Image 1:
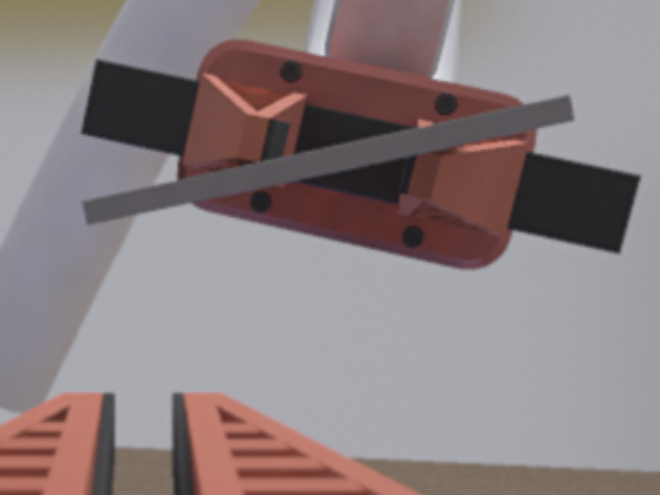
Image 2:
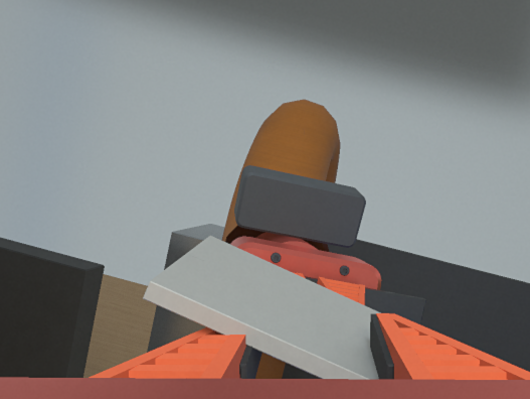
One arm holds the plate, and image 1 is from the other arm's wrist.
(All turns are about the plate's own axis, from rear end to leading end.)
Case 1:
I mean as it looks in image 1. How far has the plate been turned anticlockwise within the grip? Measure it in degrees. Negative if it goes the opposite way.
25
